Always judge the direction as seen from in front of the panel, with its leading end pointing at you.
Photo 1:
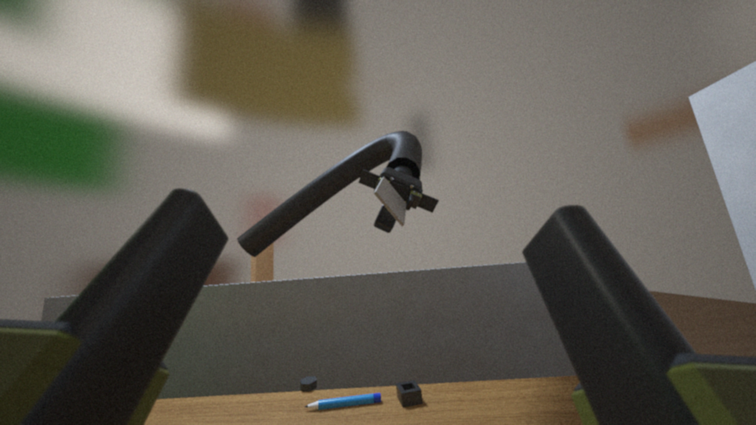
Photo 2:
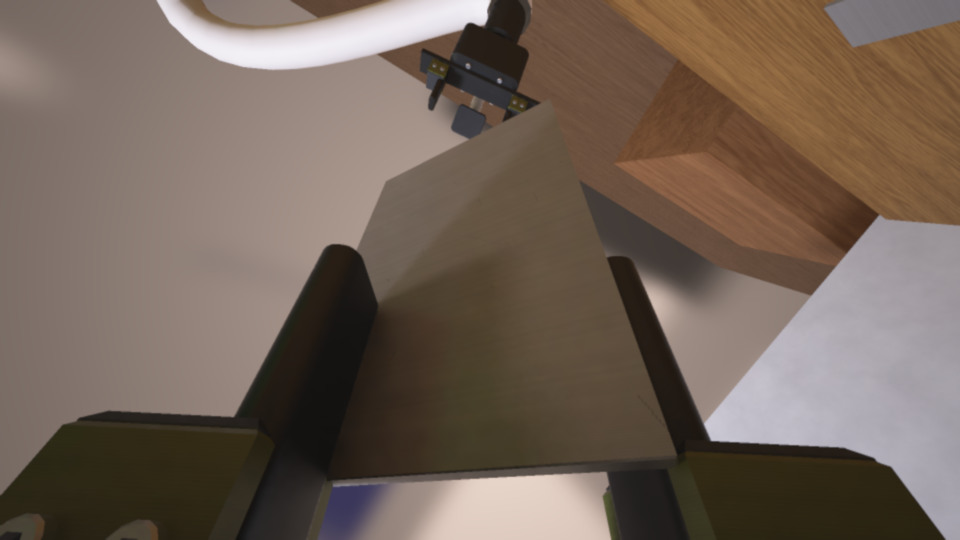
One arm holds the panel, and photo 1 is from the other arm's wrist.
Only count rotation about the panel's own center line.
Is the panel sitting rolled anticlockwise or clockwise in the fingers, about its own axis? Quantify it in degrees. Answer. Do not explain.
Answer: Clockwise, 29°
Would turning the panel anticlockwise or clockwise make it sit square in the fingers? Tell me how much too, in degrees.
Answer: Anticlockwise, 29°
